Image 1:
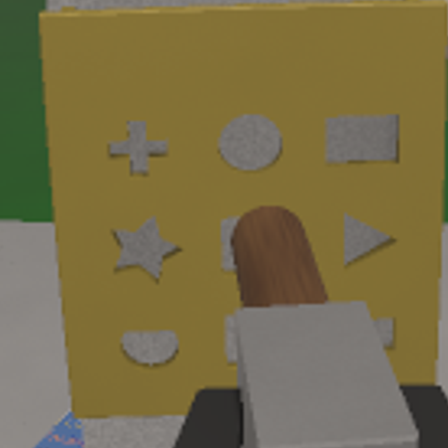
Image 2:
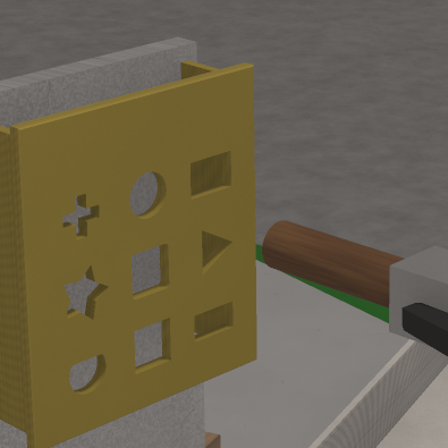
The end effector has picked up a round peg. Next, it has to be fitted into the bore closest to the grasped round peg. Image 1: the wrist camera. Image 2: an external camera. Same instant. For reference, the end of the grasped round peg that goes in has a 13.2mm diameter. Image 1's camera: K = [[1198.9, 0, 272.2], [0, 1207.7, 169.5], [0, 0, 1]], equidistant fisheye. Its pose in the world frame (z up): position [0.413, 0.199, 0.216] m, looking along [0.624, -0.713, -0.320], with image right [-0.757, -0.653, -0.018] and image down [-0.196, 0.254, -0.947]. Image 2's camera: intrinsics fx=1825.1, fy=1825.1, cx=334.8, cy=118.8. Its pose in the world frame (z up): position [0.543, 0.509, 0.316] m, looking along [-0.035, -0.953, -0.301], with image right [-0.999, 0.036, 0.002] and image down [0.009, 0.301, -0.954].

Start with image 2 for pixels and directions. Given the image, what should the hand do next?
Move the round peg 1 mm closer to the camera. Then slide it straight in.
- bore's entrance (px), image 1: [250, 145]
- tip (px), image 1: [268, 240]
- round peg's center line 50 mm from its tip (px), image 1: [304, 377]
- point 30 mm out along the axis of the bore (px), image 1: [257, 192]
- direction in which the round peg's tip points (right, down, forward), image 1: [-0.10, -0.31, 0.94]
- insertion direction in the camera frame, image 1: [-0.06, -0.32, 0.95]
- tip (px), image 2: [279, 244]
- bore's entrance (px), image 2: [148, 195]
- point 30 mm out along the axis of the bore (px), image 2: [220, 221]
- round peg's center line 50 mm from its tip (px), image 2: [425, 292]
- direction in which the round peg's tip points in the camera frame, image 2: [-0.75, -0.20, 0.63]
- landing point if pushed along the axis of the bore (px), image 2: [150, 197]
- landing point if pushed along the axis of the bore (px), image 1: [254, 149]

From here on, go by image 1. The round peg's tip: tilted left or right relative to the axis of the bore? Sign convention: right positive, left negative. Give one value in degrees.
-2

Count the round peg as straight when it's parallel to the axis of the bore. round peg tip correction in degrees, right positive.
2

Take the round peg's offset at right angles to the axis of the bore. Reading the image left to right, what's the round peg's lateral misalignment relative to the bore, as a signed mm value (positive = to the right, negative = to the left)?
+1 mm

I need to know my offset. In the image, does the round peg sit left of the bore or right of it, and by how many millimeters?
Right of it, 1 mm
